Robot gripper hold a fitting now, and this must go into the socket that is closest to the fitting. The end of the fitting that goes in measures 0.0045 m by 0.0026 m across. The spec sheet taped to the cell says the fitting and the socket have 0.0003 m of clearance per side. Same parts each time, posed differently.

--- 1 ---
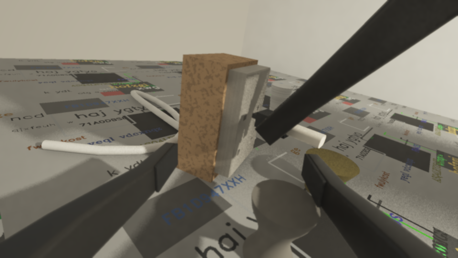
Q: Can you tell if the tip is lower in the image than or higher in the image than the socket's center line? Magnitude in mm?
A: Higher, 3.2 mm
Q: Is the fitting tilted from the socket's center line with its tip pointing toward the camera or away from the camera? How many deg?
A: Away, 15°
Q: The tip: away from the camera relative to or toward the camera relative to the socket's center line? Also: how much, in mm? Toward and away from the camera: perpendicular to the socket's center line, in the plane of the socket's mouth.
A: Toward, 3.3 mm
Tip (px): [254, 114]

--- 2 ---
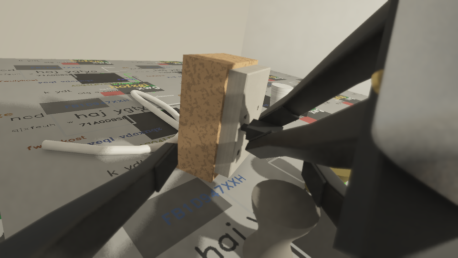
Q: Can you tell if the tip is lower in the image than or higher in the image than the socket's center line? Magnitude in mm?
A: Lower, 5.7 mm
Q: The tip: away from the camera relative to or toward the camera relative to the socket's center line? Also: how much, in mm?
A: Toward, 0.5 mm
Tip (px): [242, 126]

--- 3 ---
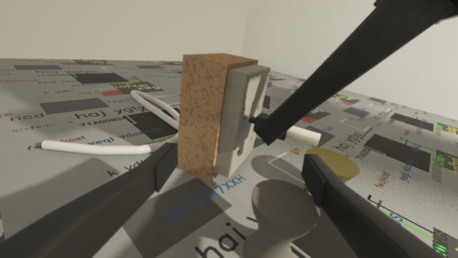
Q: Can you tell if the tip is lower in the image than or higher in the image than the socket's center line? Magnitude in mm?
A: 0.0 mm
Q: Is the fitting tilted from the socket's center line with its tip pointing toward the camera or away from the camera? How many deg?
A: 0°
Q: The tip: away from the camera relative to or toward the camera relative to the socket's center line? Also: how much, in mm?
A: 0.0 mm
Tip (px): [249, 119]

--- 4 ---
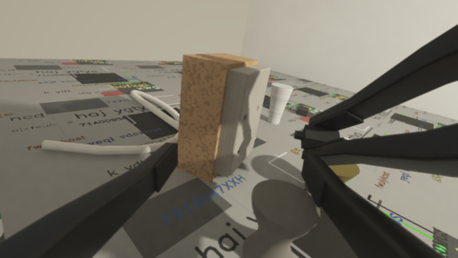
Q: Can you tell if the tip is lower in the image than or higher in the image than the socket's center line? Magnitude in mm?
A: Lower, 0.9 mm
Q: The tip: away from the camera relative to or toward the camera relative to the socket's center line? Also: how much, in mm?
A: Away, 0.9 mm
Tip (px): [294, 134]

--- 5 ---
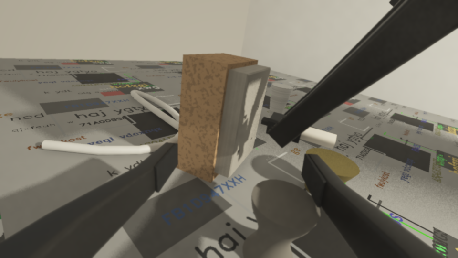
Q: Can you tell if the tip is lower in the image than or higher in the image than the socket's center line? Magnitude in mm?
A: Higher, 1.6 mm
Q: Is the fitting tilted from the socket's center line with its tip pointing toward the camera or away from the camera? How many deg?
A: 0°
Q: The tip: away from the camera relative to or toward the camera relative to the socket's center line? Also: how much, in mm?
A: Toward, 0.6 mm
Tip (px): [262, 120]

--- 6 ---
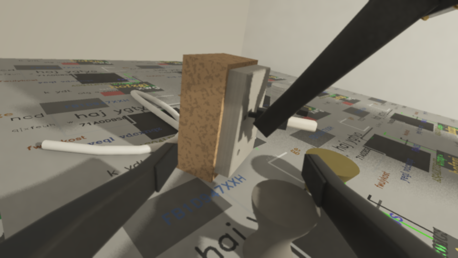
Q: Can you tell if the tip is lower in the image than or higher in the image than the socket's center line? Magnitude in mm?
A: Higher, 2.7 mm
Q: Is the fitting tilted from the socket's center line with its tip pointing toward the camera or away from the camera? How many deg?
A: Toward, 16°
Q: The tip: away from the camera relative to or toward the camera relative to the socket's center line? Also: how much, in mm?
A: Away, 2.1 mm
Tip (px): [248, 113]
